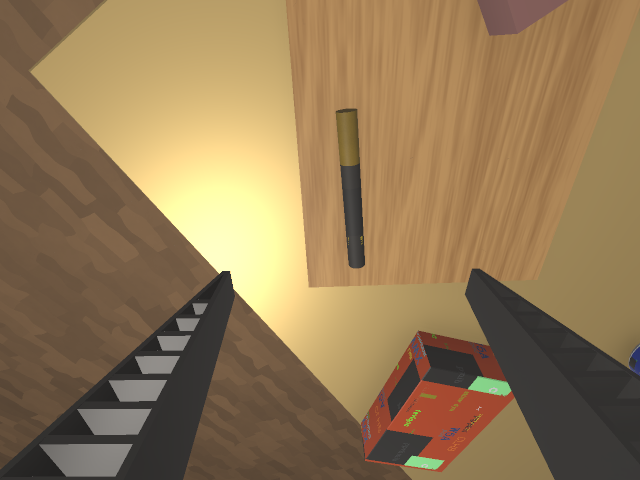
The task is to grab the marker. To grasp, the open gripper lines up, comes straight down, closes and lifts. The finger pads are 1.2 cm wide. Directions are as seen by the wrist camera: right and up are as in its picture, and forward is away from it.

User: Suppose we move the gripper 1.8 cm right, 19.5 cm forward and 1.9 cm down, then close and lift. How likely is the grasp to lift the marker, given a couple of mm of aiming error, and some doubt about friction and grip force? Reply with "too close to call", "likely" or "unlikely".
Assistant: unlikely

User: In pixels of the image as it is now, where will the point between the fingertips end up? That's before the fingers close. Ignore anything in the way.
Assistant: (349, 275)

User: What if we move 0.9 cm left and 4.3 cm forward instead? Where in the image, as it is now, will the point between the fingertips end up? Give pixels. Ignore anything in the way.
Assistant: (324, 271)

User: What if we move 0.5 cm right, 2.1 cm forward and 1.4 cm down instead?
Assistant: (357, 309)

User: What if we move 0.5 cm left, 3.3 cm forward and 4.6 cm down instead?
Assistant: (333, 370)

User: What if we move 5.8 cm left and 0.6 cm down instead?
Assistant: (194, 299)
